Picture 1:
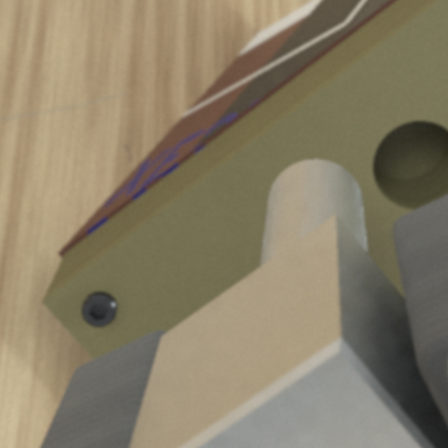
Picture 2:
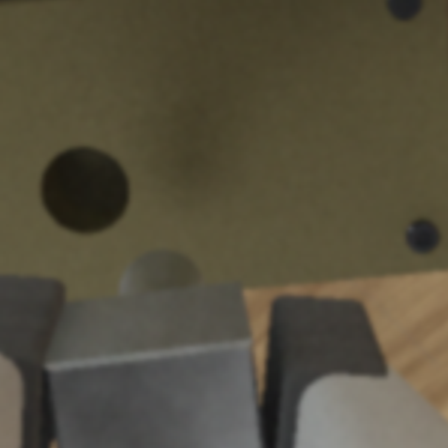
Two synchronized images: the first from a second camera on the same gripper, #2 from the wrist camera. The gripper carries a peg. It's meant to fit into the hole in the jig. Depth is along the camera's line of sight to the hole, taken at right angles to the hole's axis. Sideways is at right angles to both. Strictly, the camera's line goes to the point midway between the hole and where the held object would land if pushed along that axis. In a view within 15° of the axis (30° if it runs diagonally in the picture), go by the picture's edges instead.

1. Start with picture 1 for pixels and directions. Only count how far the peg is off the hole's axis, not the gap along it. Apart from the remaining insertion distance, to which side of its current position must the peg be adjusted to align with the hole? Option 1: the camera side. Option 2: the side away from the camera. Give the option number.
2
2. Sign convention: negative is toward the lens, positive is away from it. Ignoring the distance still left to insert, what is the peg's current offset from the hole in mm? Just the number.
-6.5
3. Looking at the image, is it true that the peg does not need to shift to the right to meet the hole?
No
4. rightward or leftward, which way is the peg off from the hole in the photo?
leftward
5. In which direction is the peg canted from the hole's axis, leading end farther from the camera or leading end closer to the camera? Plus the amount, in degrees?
2.2° closer
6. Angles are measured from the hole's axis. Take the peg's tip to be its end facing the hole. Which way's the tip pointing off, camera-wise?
Toward the camera.
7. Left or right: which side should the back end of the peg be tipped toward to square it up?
Right
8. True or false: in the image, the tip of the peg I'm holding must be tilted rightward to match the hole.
False
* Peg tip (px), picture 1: [315, 203]
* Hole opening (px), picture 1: [418, 165]
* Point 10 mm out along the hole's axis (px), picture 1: [432, 189]
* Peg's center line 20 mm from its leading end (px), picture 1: [314, 287]
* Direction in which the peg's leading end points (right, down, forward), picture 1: [-0.02, -0.23, 0.97]
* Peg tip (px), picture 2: [162, 291]
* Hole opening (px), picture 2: [84, 190]
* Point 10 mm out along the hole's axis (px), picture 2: [73, 207]
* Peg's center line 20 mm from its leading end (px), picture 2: [162, 340]
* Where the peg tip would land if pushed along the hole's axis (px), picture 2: [174, 253]
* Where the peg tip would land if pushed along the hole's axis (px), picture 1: [306, 158]
